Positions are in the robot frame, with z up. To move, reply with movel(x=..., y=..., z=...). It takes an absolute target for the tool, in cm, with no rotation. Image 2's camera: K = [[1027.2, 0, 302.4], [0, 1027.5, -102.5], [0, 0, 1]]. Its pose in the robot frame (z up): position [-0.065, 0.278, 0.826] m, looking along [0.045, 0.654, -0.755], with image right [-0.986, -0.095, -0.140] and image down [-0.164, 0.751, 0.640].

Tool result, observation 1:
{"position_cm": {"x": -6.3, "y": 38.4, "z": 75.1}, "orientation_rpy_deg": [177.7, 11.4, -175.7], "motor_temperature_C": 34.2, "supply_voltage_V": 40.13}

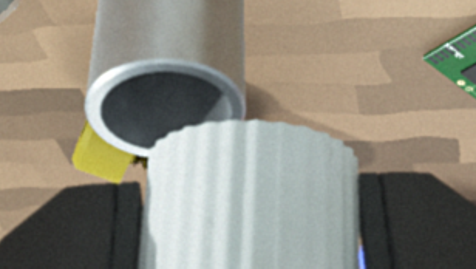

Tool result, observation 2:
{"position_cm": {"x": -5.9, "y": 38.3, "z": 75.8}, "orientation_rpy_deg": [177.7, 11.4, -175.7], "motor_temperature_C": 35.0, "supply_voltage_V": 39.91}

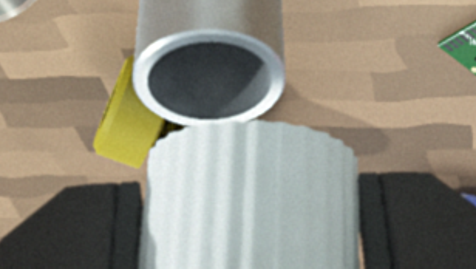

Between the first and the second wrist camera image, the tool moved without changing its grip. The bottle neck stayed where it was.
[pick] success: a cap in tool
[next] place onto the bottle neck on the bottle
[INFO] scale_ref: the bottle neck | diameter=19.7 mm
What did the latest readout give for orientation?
[177.7, 11.4, -175.7]
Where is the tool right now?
{"x": -5.9, "y": 38.3, "z": 75.8}
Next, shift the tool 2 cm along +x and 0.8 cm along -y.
movel(x=-3.9, y=37.5, z=75.8)
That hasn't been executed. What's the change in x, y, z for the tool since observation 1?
{"x": 0.4, "y": -0.1, "z": 0.7}
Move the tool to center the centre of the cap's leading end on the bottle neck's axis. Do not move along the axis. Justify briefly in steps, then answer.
Now at {"x": -5.9, "y": 38.3, "z": 75.8}
Move by {"x": 0.5, "y": 0.0, "z": 0.1}
x: -5.9 + 0.5 = -5.4
y: 38.3 + 0.0 = 38.3
z: 75.8 + 0.1 = 75.9
=> movel(x=-5.4, y=38.3, z=75.9)
